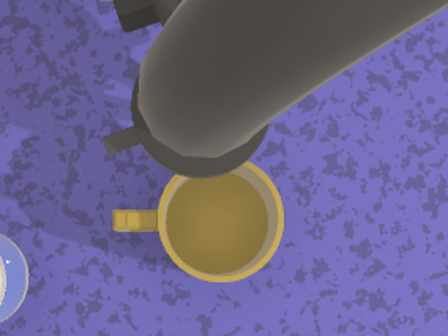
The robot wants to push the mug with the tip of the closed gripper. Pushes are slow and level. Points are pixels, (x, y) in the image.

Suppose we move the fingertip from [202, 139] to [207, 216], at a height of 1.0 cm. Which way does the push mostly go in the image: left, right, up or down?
down

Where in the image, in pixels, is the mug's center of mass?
[208, 220]

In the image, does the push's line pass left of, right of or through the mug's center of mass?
Through it

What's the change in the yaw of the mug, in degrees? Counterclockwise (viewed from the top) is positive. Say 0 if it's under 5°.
0
